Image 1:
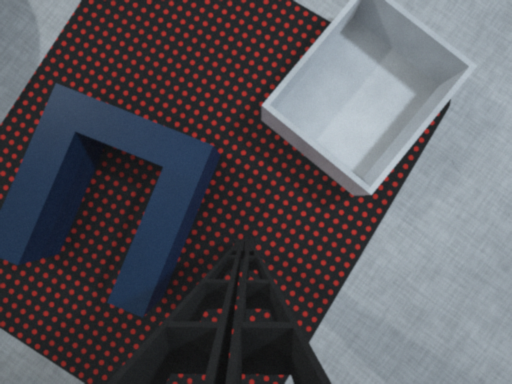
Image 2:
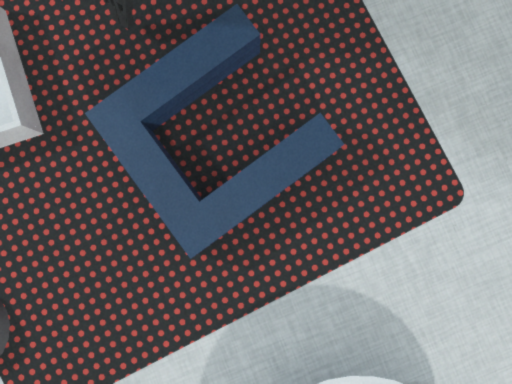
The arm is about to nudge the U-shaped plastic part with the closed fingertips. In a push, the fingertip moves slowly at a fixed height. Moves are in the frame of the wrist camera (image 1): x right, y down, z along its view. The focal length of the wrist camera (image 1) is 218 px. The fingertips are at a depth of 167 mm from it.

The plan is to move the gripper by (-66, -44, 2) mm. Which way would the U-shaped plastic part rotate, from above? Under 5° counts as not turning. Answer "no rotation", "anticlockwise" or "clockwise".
anticlockwise

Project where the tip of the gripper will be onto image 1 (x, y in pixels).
(160, 186)

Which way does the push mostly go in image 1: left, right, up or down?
left

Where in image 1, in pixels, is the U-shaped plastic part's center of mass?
(118, 185)
